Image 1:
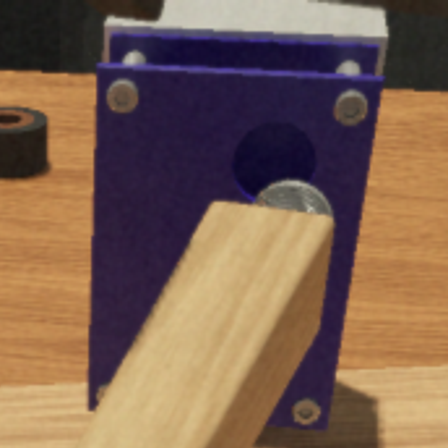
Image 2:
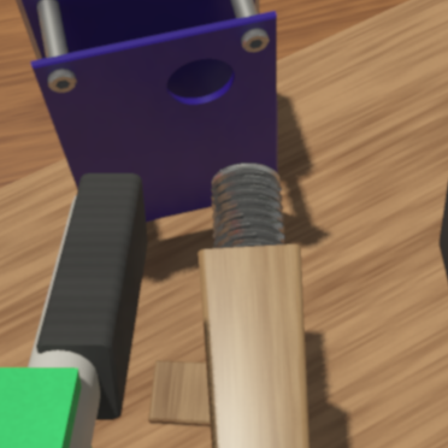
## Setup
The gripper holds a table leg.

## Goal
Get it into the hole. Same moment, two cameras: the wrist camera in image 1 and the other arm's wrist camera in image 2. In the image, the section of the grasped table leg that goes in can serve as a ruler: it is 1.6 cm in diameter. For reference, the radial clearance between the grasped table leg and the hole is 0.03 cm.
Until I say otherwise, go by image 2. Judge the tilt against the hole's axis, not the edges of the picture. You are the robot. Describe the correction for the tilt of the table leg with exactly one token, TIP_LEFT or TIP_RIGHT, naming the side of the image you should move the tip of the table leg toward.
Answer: TIP_LEFT
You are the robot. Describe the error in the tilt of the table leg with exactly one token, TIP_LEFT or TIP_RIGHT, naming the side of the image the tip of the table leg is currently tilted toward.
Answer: TIP_RIGHT
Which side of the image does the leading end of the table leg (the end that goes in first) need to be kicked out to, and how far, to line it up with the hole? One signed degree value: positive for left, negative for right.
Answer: 11°
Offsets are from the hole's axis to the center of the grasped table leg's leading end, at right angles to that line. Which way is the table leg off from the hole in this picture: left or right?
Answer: right
